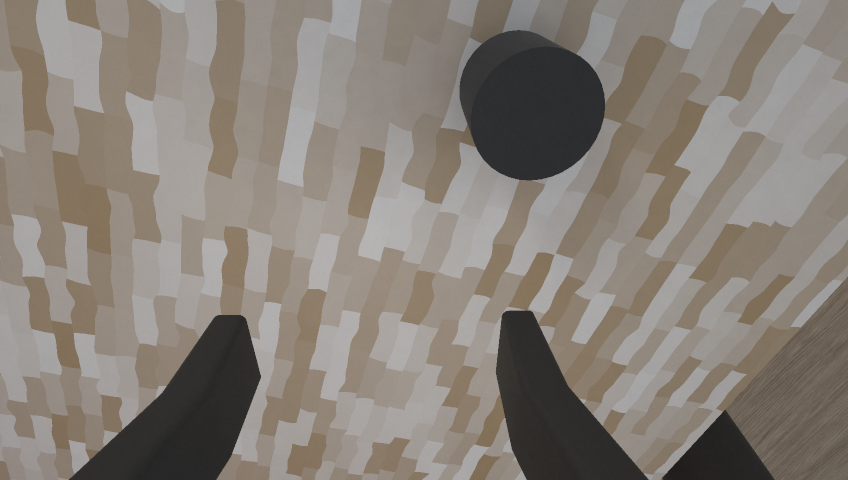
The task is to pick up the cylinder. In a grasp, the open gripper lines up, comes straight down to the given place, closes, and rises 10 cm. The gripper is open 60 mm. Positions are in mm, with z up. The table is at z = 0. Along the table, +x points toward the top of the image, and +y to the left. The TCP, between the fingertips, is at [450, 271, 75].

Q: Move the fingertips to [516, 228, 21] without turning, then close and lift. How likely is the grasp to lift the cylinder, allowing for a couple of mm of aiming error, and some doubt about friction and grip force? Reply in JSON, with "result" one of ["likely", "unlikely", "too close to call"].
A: {"result": "too close to call"}
